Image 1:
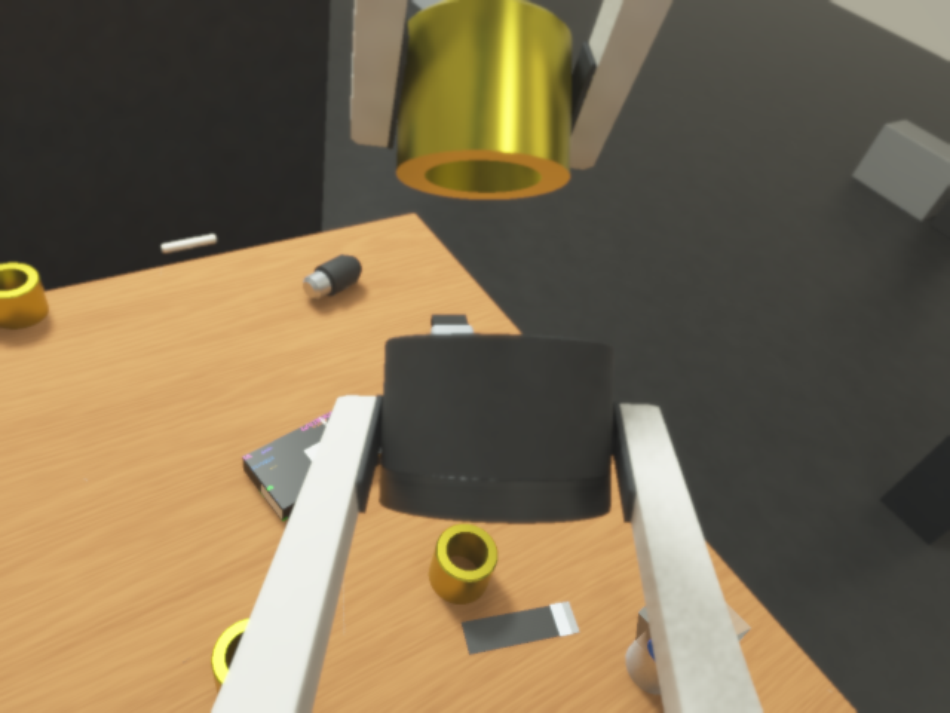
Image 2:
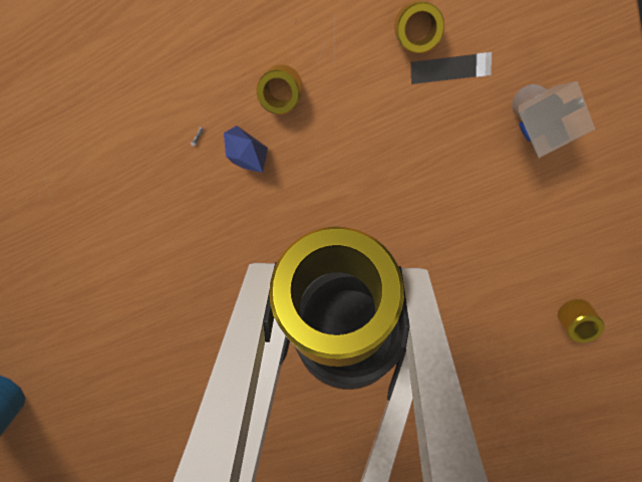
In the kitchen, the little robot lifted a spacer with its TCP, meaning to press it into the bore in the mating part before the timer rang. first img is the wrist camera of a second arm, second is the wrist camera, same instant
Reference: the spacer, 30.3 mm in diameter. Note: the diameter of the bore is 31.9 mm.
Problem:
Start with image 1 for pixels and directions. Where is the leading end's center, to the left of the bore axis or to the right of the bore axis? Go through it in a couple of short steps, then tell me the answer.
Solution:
Leading end at (482, 177), bore at (498, 344)
Gap along the axis ≈ 28.9 mm
Pushed straight in, it lands at (478, 342)
Its miss has a component of 20.8 px to the left
Scale that way ≈ 5.71 px/mm
Offset = 20.8 / 5.71 = 3.6 mm
=> left
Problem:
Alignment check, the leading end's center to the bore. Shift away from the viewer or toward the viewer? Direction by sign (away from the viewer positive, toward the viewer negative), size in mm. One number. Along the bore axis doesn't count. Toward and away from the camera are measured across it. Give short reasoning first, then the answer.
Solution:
Leading end at (482, 177), bore at (498, 344)
Gap along the axis ≈ 28.9 mm
Pushed straight in, it lands at (478, 342)
Its miss has a component of 1.7 px toward the viewer
Scale that way ≈ 0.48 px/mm
Offset = 1.7 / 0.48 = 3.5 mm
=> 3.5
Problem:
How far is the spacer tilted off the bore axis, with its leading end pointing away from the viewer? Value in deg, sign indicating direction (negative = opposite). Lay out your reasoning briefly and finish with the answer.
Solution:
Leading end at (482, 177)
20 mm back along its center line: (485, 64)
If it were straight, that would be at (486, 66)
The difference has a component of 2.2 px toward the viewer
At about 2.73 px/mm, that's 2.2 / 2.73 = 0.8 mm
Its tail end leans asin(0.8 / 20) = 2° that way, so its leading end points away from the viewer
=> 2
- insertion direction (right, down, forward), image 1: [-0.03, 1.00, -0.06]
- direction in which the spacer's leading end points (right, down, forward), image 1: [-0.02, 1.00, -0.02]
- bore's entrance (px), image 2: (350, 321)
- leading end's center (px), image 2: (337, 308)
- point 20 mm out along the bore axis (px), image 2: (352, 307)
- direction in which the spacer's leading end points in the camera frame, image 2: [0.04, 0.32, 0.95]
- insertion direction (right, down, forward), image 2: [0.02, 0.35, 0.93]
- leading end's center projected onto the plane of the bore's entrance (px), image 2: (336, 328)
